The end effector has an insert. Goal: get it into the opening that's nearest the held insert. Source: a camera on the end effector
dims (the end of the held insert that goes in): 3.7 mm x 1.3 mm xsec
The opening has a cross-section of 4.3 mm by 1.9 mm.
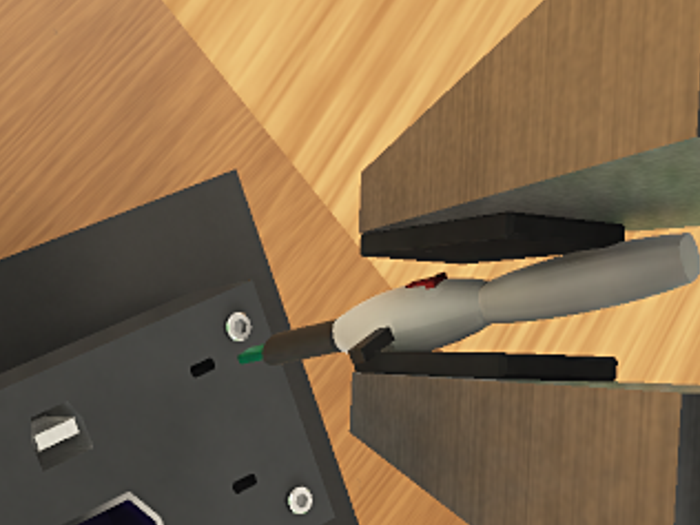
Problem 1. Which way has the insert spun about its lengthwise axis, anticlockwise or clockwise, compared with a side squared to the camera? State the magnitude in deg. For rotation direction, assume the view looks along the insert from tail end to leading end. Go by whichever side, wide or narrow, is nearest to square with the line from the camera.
13° anticlockwise
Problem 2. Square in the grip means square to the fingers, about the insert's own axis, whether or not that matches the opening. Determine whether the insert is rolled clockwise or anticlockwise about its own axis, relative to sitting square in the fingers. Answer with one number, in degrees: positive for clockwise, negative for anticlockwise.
-22
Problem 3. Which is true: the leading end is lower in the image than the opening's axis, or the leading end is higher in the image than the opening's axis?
higher
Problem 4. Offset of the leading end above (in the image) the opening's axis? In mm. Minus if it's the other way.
1.4
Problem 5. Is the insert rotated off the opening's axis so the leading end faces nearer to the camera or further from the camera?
nearer
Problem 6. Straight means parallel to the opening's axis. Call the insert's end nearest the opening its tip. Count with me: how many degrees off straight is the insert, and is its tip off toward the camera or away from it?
19 degrees, toward the camera.
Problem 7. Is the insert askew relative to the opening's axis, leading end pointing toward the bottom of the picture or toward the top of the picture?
down
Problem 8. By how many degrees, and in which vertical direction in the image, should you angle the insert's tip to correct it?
8° up
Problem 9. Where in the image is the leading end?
(245, 355)
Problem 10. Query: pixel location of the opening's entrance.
(202, 367)
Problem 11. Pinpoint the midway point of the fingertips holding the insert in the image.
(408, 306)
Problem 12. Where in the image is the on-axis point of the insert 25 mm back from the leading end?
(423, 316)
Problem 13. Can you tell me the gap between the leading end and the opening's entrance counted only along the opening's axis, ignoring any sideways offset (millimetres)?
11.2
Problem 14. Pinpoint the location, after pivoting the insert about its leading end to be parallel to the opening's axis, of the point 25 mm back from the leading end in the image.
(377, 347)
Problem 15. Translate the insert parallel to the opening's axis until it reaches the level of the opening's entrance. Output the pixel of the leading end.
(201, 358)
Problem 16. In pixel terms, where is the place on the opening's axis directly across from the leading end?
(246, 366)
